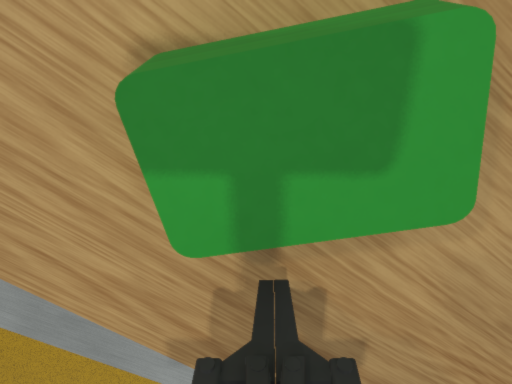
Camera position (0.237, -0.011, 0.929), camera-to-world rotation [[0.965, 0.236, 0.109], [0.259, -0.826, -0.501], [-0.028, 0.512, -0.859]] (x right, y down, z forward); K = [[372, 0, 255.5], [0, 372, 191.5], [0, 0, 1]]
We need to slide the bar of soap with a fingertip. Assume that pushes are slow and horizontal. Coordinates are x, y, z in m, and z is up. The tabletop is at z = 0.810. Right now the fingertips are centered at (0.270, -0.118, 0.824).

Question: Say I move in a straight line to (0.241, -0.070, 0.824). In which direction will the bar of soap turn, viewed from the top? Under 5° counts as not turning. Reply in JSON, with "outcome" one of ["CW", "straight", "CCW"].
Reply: {"outcome": "CW"}
